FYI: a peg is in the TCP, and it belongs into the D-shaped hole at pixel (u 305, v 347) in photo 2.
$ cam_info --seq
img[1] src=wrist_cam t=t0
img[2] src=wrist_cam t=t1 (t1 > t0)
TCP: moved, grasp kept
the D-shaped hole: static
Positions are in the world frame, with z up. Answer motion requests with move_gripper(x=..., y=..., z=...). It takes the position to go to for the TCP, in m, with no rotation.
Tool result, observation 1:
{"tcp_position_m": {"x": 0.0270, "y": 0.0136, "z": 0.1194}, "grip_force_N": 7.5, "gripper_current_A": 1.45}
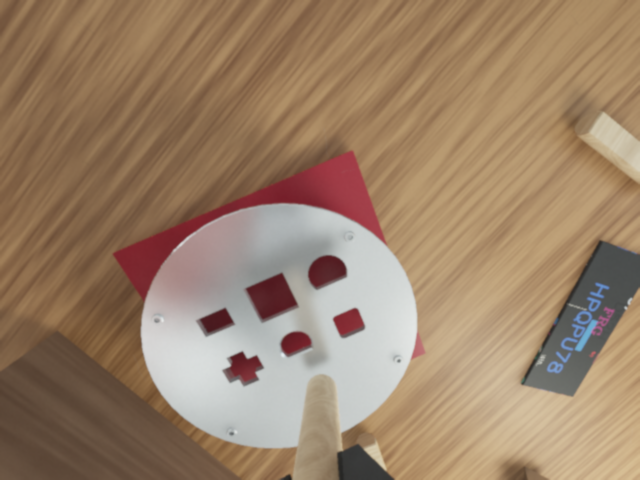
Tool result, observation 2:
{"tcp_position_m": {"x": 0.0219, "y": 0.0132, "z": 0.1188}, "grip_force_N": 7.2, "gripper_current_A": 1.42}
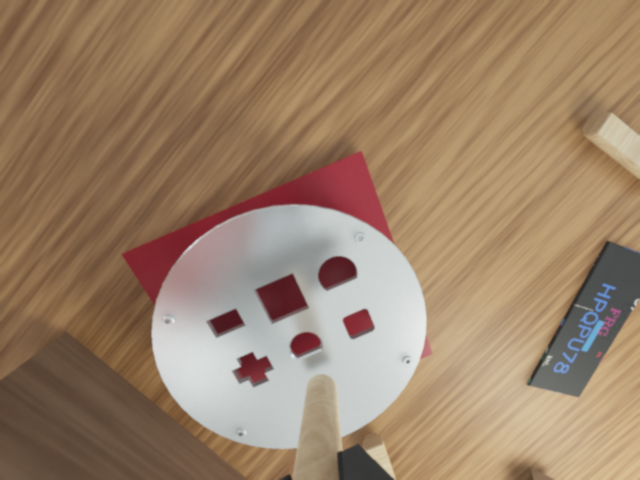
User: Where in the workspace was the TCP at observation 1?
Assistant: {"x": 0.0270, "y": 0.0136, "z": 0.1194}

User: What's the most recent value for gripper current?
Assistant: 1.42 A

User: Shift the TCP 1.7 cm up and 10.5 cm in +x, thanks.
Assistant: move_gripper(x=0.1269, y=0.0132, z=0.1358)
